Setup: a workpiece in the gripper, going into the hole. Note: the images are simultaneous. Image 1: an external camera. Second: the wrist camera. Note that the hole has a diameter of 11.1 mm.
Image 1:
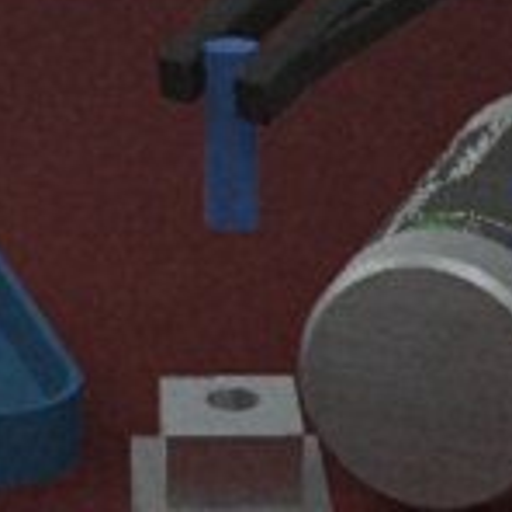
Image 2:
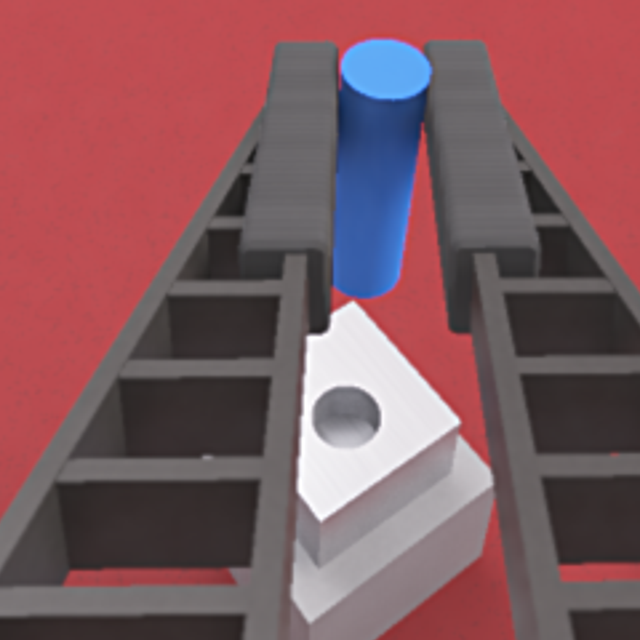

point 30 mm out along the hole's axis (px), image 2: (353, 294)
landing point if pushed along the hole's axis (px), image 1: (230, 397)

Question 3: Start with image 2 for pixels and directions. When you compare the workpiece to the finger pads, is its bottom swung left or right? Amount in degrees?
left, 5 degrees

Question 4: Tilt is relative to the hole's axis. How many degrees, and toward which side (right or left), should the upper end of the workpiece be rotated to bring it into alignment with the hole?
2° to the left
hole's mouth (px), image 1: (233, 399)
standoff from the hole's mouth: 36.5 mm
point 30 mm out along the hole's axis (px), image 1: (234, 254)
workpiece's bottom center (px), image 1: (232, 221)
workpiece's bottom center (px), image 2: (362, 267)

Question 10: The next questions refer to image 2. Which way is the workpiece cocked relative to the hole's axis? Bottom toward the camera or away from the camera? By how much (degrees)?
away, 1 degree

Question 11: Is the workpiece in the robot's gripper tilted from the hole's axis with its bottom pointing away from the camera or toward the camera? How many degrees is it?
away, 1 degree

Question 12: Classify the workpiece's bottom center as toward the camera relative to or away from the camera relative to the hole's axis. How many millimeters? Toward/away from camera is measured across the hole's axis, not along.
toward, 0.4 mm
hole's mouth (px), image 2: (346, 416)
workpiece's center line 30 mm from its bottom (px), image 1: (231, 72)
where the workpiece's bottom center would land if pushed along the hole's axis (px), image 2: (352, 419)
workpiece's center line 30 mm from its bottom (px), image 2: (382, 103)
